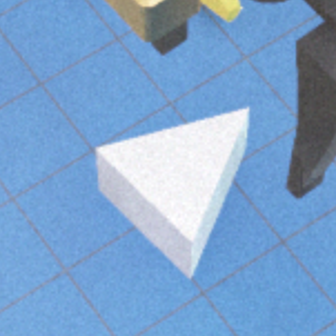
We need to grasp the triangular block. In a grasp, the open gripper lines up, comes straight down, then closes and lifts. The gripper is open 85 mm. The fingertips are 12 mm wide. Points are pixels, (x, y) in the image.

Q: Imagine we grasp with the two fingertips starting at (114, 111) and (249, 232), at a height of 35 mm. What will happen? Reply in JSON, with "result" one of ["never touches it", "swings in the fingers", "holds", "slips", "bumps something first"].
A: {"result": "holds"}
